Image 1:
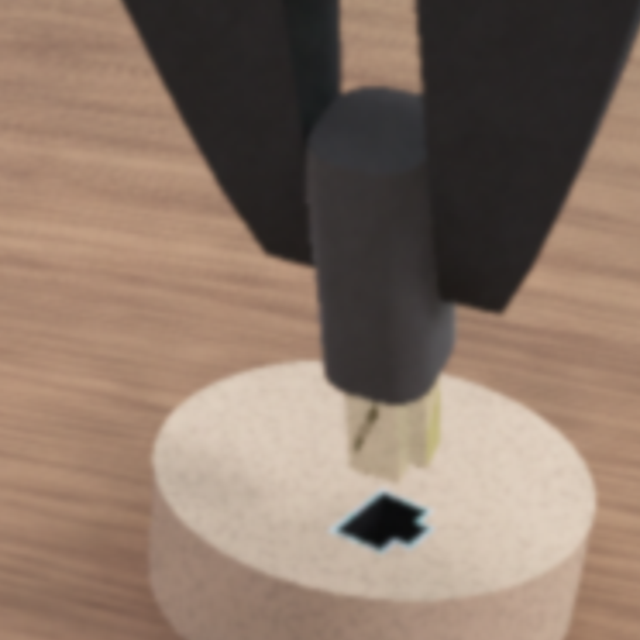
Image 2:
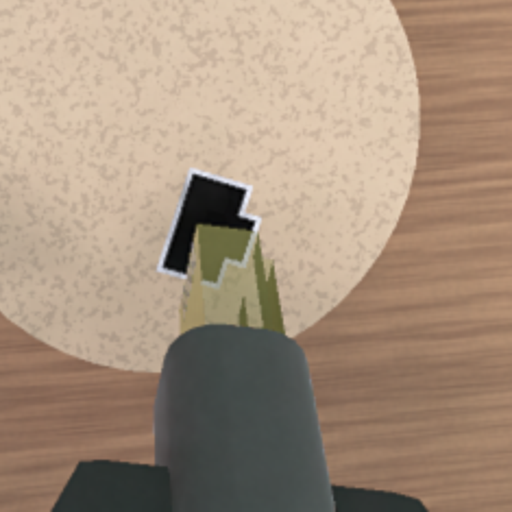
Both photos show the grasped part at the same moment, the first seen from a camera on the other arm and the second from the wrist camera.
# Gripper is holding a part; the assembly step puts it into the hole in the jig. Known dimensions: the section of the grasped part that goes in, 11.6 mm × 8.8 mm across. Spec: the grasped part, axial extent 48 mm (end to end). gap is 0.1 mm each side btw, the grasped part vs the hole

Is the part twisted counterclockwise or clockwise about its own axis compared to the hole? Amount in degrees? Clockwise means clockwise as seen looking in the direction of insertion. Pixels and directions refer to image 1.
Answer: Counterclockwise, 10°

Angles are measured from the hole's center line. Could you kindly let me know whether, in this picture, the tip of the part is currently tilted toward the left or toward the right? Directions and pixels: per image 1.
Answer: The tip is tilted toward the right.

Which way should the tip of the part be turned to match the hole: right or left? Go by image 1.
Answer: Left

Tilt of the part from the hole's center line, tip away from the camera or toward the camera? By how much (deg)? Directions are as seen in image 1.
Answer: Away, 17°

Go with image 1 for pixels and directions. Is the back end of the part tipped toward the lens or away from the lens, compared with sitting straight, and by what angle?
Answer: Toward the lens, 17°
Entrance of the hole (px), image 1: [381, 520]
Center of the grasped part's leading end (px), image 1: [392, 444]
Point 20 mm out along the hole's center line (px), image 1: [400, 383]
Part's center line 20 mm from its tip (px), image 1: [388, 327]
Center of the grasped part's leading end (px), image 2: [218, 269]
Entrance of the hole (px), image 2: [204, 228]
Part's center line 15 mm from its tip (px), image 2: [229, 384]
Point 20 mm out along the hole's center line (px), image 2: [230, 308]
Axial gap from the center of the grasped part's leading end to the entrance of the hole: 11 mm
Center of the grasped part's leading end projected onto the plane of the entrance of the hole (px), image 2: [204, 227]
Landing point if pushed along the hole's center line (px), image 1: [382, 520]
